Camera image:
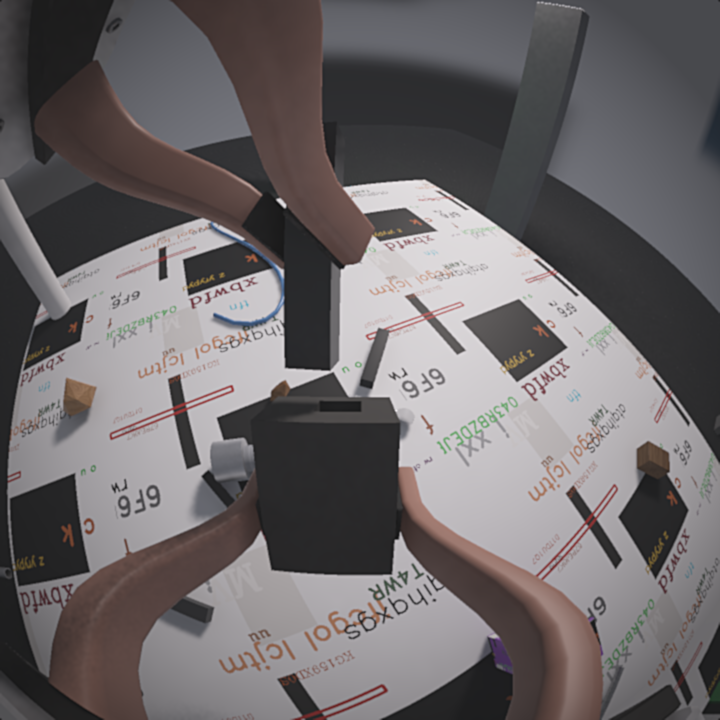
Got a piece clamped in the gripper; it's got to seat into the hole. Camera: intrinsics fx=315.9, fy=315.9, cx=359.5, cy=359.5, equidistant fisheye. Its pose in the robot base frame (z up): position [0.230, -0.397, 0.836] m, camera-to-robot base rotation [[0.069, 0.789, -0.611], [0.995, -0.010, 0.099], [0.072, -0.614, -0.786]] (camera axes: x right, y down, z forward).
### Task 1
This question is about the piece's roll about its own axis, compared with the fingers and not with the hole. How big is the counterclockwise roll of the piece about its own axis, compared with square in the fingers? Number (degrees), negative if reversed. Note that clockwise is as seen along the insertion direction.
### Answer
32
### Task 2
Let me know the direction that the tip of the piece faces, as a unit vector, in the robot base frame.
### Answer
[0.63, -0.01, -0.77]
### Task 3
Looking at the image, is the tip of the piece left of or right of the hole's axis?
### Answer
Left
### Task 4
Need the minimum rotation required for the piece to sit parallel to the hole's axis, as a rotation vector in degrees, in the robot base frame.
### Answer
[0, -7, 0]
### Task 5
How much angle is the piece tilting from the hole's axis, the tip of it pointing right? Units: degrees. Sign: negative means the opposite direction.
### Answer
-1
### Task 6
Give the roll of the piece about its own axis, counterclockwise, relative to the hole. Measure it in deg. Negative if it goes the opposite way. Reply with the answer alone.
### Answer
-7
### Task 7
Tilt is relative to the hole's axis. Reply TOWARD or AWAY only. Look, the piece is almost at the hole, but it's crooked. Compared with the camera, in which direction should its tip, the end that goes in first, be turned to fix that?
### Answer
TOWARD
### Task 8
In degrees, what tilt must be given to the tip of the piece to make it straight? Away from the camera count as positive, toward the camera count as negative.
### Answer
-7°
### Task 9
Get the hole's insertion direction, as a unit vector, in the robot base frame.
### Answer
[0.72, 0.00, -0.69]
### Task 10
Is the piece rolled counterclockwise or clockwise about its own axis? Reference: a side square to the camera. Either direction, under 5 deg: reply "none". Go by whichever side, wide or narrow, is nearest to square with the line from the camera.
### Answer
Clockwise
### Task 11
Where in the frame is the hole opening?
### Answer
(338, 406)
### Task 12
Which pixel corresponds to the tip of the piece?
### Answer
(313, 364)
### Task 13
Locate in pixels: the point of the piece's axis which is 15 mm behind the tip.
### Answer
(313, 308)
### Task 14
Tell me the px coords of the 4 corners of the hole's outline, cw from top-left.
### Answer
(319, 400), (361, 400), (361, 412), (313, 411)
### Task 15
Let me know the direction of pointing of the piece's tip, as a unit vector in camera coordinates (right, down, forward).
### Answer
[-0.02, 0.98, 0.22]
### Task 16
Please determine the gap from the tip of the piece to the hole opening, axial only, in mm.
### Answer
11.5 mm
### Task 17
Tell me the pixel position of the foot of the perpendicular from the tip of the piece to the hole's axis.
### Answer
(338, 364)
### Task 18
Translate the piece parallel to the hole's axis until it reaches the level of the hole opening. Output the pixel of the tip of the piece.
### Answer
(314, 405)
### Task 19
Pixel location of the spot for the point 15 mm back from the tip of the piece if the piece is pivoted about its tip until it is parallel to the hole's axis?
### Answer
(312, 308)
